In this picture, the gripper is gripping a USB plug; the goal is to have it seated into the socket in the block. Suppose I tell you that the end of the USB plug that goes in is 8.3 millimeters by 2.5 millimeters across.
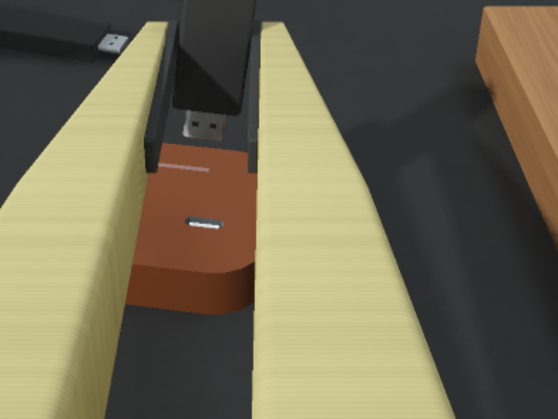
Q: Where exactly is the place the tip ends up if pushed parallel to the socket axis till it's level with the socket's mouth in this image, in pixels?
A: [204, 219]
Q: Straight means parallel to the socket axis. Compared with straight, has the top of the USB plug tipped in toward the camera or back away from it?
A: It has tipped 11 degrees back away from the camera.
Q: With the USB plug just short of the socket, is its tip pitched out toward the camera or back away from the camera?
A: Out toward the camera
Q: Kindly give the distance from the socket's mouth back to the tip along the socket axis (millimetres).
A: 22.7
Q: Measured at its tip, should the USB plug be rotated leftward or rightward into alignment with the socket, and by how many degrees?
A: Rightward, 8°
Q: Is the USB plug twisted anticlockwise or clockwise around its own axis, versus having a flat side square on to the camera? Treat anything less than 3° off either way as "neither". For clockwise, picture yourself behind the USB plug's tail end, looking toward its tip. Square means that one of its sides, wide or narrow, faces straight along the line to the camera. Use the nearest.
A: neither
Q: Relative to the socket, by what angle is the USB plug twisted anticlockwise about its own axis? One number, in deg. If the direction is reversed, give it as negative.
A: 8
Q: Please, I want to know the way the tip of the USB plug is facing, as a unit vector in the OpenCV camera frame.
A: [-0.14, 0.95, 0.29]
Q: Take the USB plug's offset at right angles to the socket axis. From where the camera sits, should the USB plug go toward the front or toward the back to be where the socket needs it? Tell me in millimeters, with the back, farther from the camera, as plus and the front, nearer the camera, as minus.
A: -0.8 mm
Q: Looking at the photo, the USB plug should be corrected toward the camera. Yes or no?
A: Yes
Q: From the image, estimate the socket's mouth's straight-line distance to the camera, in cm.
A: 20.4 cm
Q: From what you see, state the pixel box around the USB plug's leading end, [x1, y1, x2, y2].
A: [183, 132, 222, 141]
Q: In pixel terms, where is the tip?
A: [202, 136]
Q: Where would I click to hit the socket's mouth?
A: [204, 222]
